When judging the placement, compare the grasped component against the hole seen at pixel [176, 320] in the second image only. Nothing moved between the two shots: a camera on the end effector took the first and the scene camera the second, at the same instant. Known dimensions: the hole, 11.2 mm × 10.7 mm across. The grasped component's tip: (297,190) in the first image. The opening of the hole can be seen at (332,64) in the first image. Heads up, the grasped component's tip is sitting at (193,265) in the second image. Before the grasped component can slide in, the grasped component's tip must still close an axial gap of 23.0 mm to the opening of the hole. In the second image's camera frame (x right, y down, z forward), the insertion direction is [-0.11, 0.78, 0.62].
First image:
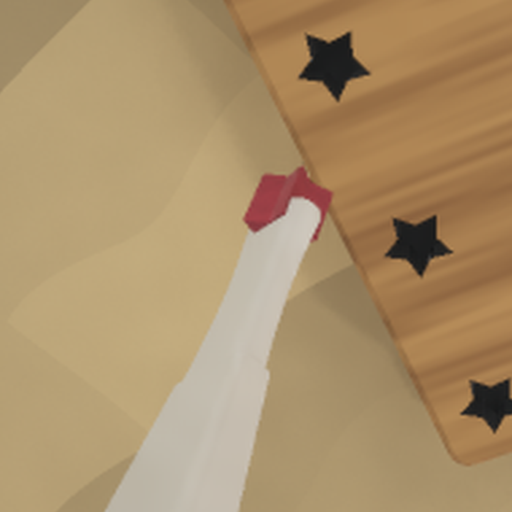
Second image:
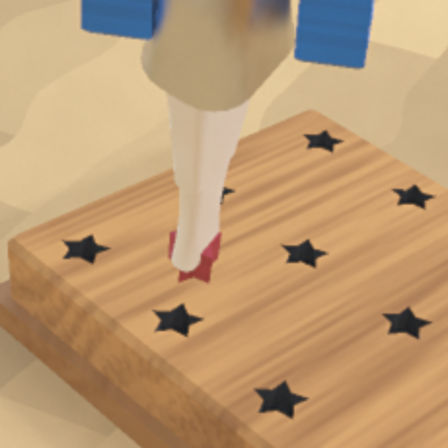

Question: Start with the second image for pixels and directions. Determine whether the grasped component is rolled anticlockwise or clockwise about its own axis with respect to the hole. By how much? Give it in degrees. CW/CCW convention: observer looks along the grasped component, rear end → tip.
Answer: Anticlockwise, 15 degrees

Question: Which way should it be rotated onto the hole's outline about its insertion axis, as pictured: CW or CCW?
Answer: CW
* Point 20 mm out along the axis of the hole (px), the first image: (304,96)
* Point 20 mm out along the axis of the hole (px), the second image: (178,241)

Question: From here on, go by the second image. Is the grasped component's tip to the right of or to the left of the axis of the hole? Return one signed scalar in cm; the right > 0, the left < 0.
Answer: 0.29

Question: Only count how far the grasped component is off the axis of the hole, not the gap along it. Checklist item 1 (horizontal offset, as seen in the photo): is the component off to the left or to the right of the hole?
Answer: Right

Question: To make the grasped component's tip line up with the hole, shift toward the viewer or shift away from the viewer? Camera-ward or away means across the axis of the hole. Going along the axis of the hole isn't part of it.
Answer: Away

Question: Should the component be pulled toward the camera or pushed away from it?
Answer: pushed
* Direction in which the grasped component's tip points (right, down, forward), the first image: [0.10, -0.68, 0.73]
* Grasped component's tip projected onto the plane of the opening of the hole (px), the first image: (330,141)
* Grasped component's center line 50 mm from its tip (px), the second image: (212,100)
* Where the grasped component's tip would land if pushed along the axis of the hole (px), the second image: (189,358)

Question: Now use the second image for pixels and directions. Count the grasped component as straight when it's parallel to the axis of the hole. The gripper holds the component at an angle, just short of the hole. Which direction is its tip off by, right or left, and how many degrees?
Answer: Left, 2 degrees

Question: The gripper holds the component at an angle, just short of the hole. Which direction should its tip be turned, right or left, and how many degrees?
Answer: Right, 2 degrees

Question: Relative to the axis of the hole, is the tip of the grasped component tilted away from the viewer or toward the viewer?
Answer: Away

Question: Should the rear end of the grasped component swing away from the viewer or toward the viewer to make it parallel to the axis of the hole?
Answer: Away
